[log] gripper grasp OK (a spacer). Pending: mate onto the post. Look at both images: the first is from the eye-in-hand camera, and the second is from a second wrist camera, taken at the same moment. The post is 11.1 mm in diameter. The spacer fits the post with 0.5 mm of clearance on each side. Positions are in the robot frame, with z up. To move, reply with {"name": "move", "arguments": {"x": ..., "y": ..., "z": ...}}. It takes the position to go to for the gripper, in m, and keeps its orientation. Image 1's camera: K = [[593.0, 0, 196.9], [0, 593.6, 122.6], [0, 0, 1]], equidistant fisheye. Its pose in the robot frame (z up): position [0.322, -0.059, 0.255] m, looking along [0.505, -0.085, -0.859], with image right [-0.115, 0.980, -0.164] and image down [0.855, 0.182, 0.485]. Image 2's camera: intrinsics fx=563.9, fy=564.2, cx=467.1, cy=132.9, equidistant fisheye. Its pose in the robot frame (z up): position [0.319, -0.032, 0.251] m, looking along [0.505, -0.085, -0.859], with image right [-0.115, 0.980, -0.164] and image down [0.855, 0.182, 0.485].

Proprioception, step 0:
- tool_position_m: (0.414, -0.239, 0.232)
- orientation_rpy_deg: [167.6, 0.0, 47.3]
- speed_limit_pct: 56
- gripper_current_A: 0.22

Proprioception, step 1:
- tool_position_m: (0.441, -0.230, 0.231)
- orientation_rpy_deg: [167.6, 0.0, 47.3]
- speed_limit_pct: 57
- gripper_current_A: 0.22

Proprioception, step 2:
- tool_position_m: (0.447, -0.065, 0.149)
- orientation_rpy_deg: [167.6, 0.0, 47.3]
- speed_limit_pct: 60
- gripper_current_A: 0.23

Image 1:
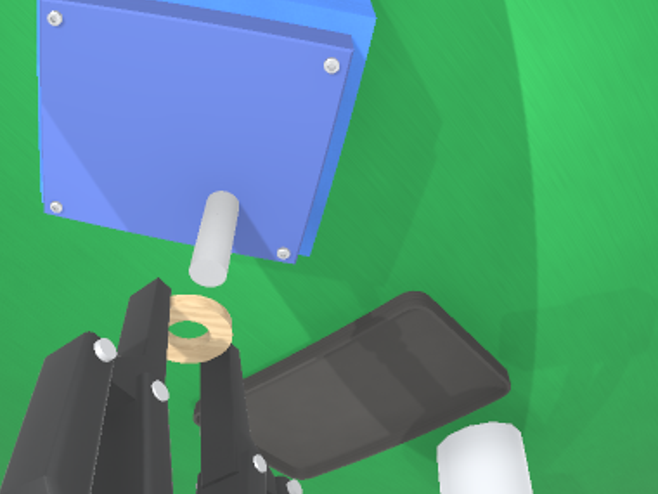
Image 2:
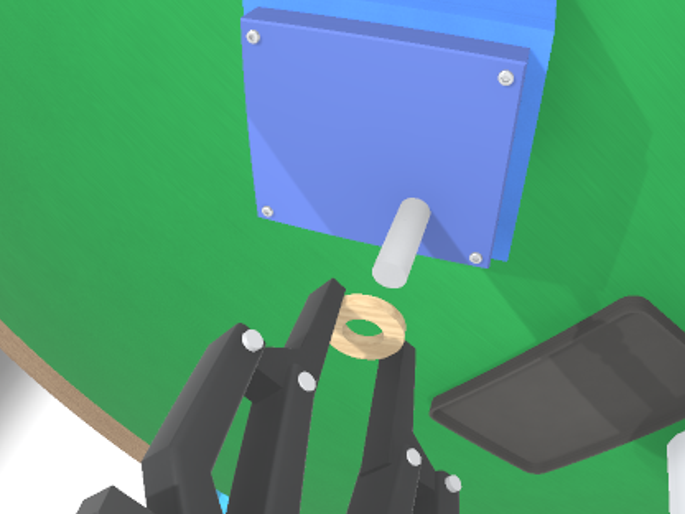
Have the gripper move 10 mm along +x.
{"name": "move", "arguments": {"x": 0.457, "y": -0.065, "z": 0.149}}
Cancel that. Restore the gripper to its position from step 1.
{"name": "move", "arguments": {"x": 0.441, "y": -0.230, "z": 0.231}}
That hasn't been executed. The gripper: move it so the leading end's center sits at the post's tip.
{"name": "move", "arguments": {"x": 0.444, "y": -0.063, "z": 0.131}}
